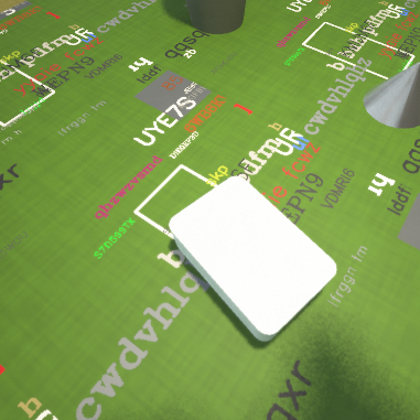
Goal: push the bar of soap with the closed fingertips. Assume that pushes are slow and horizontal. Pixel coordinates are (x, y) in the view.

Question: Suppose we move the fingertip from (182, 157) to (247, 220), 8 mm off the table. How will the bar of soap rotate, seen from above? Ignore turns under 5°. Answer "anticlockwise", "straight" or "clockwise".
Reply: clockwise
